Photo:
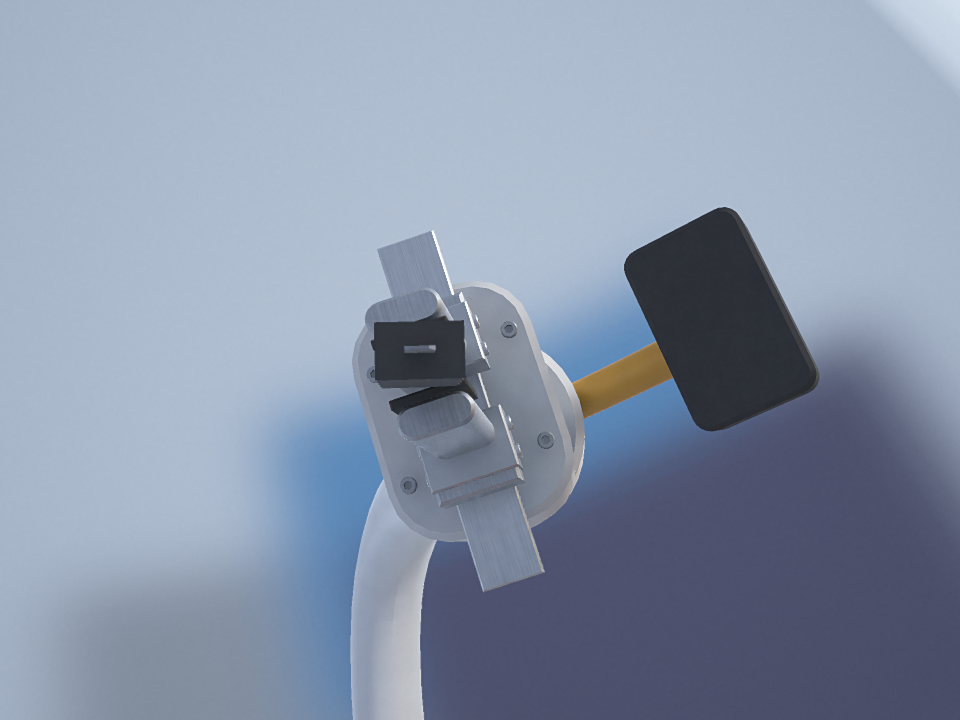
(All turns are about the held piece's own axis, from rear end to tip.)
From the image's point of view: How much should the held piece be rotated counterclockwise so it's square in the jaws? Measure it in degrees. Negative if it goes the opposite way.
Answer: 15

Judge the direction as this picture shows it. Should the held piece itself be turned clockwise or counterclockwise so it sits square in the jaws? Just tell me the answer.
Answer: counterclockwise

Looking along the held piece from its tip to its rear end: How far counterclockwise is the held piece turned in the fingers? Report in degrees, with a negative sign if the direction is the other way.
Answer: -15
